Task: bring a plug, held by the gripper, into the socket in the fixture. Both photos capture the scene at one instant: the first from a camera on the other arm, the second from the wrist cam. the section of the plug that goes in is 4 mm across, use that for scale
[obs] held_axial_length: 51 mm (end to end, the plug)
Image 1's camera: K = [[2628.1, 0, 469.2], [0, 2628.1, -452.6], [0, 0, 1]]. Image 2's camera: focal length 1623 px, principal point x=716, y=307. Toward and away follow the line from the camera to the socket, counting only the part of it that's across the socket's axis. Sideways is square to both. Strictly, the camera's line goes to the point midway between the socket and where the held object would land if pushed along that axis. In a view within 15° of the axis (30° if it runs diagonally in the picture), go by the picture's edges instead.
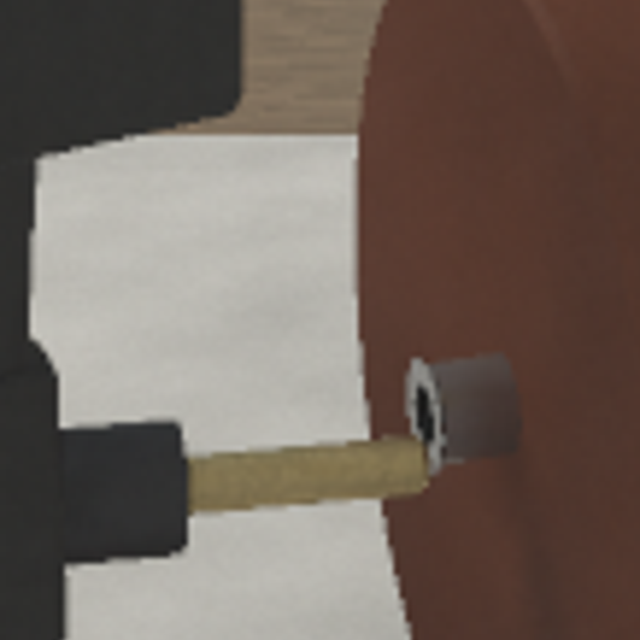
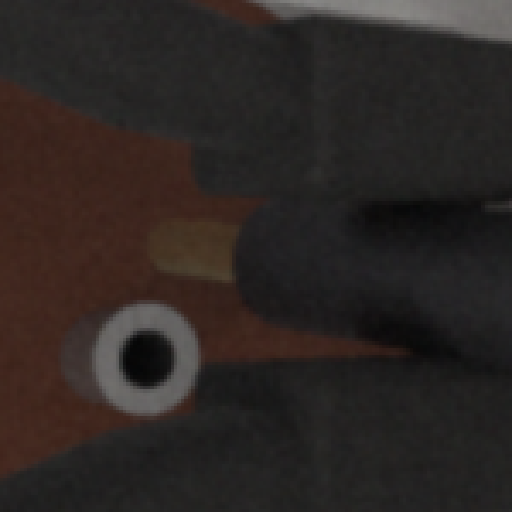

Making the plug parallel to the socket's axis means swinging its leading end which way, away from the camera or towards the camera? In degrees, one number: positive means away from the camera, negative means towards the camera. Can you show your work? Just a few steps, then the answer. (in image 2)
If it were straight, the plug would be seen about 29° from end-on
It's seen about 26° from end-on
Its rear end leans 29 - 26 = 3° towards the camera, so its leading end points away from the camera
=> -3

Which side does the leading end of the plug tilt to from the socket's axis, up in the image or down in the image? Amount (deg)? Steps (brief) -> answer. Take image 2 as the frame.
Leading end at x=169, y=245
30 mm back along its center line: x=395, y=273
If it were straight, that would be at x=412, y=240
The difference has a component of 34.6 px down in the image
At about 16.15 px/mm, that's 34.6 / 16.15 = 2.1 mm
Its rear end leans asin(2.1 / 30) = 4° that way, so its leading end points up in the image
=> Up, 4 degrees
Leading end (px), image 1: x=426, y=464
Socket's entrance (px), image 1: x=425, y=416
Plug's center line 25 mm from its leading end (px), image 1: x=79, y=495
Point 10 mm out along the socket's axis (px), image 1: x=297, y=435
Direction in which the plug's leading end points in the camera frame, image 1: [0.97, 0.00, 0.25]
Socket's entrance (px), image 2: x=147, y=359
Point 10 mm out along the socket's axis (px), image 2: x=216, y=364
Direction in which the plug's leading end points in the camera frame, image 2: [-0.70, -0.08, 0.71]
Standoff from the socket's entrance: 2.6 mm
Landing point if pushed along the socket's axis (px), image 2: x=152, y=246
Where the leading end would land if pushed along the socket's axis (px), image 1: x=461, y=458

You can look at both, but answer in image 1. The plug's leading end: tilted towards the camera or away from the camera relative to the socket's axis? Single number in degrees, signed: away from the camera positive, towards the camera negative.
-3

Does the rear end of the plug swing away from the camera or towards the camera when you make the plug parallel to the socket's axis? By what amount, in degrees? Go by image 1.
Towards, 3 degrees
